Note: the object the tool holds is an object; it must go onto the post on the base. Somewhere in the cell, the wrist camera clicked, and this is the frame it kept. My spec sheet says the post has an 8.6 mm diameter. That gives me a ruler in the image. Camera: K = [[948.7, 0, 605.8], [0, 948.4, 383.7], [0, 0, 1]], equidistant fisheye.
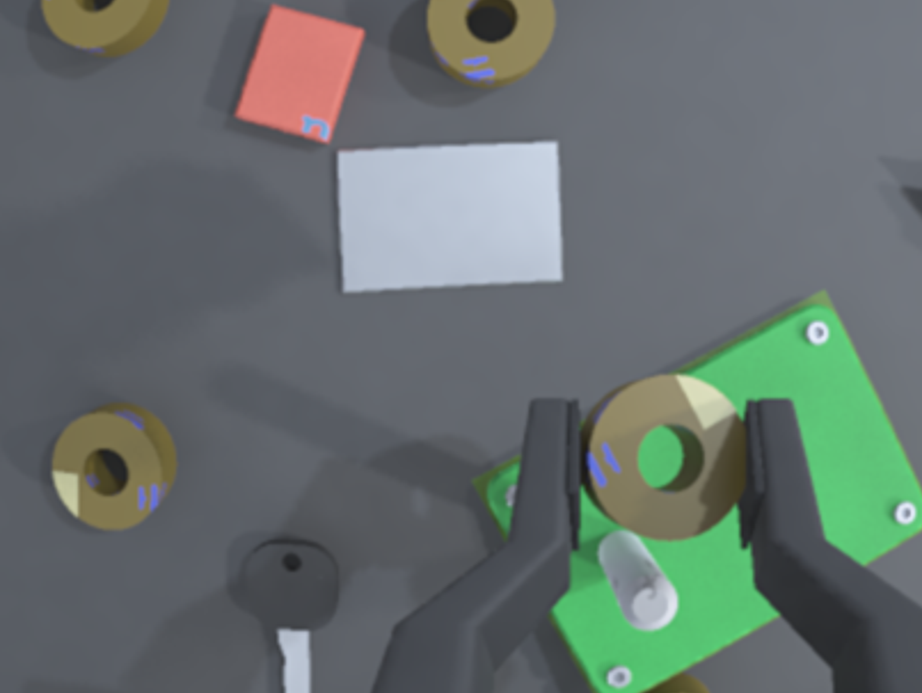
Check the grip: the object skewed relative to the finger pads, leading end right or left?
left
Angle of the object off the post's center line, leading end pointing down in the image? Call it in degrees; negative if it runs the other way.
3.4
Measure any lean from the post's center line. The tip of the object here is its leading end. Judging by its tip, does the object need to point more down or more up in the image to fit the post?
up
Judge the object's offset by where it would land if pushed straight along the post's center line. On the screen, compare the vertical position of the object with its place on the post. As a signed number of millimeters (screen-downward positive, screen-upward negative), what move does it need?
+22.5 mm
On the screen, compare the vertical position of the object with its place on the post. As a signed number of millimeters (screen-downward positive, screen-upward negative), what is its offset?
-22.5 mm
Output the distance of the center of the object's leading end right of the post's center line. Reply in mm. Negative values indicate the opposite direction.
-0.2
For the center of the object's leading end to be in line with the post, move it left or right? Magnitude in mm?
right, 0.2 mm
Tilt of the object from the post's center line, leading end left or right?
left
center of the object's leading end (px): [651, 455]
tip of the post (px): [650, 605]
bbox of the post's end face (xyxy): [633, 588, 668, 622]
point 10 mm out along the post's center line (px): [660, 623]
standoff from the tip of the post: 1.5 mm
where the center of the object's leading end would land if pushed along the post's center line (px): [650, 454]
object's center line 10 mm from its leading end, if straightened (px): [661, 462]
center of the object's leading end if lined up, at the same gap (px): [652, 608]
